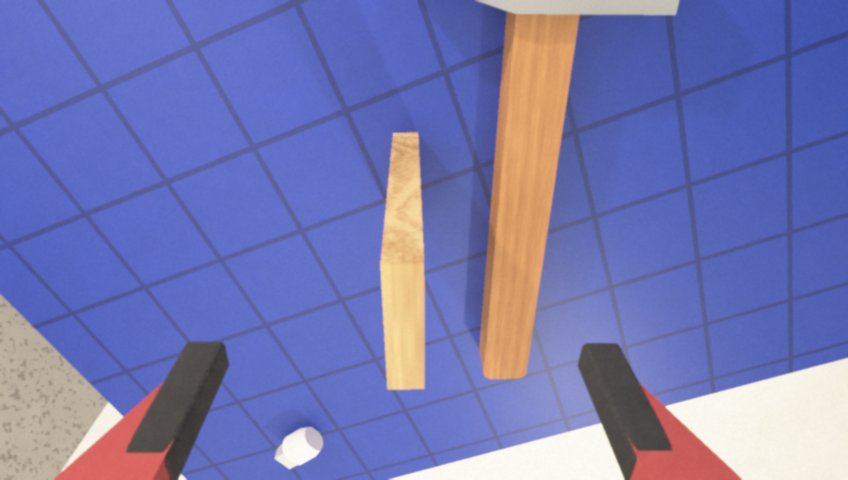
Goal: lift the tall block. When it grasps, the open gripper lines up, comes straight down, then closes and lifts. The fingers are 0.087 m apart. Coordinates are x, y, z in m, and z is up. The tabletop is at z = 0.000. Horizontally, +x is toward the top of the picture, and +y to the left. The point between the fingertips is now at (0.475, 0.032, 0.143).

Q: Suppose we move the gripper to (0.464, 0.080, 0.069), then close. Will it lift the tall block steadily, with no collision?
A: No.
